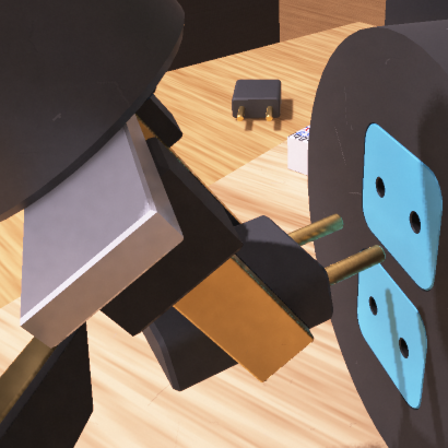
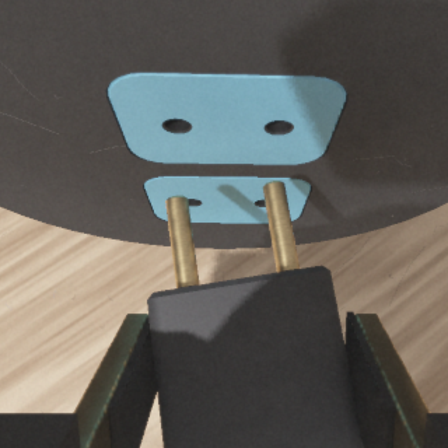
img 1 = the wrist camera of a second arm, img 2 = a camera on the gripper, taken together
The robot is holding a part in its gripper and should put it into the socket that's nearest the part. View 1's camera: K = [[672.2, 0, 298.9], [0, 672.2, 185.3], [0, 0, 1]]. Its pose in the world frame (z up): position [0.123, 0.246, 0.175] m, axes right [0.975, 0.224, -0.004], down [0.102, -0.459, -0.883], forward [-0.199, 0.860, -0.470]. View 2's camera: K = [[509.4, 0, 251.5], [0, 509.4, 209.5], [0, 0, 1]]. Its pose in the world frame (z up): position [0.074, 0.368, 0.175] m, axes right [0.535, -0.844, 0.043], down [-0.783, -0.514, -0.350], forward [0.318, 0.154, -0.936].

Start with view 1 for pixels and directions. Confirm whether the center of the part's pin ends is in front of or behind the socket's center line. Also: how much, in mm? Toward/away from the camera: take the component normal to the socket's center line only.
behind, 4.7 mm

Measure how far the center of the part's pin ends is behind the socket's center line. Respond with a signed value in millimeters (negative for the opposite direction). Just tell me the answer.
4.7
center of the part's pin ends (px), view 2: (225, 190)

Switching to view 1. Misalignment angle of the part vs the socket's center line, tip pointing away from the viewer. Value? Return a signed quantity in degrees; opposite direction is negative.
3

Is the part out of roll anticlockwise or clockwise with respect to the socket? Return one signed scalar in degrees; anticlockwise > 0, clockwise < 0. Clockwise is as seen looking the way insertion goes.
3
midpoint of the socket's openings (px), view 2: (228, 127)
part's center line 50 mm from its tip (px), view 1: (174, 316)
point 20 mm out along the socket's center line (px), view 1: (322, 217)
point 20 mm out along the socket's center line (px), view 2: (227, 228)
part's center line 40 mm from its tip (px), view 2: (258, 406)
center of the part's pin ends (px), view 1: (359, 235)
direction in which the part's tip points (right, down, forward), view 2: [-0.16, -0.96, 0.22]
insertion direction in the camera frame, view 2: [-0.01, -0.94, 0.35]
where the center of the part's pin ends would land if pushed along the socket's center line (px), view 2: (225, 146)
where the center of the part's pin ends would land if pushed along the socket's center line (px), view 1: (393, 228)
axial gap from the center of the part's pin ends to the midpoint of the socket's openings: 9.6 mm

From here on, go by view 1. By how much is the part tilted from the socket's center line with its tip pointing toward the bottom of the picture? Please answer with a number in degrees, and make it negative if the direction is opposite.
-11

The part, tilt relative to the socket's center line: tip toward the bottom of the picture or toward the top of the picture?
up
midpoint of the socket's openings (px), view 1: (396, 203)
